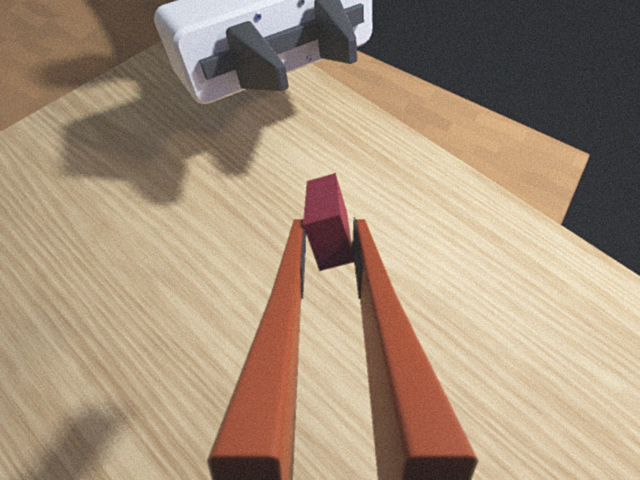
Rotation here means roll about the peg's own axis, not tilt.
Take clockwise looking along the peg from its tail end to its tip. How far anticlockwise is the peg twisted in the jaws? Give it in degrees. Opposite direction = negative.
+17
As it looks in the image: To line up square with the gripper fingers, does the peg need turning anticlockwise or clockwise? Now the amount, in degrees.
clockwise, 17 degrees
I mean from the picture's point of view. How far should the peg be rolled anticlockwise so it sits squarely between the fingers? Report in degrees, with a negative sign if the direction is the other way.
-17
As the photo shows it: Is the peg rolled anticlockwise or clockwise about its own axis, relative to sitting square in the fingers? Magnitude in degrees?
anticlockwise, 17 degrees
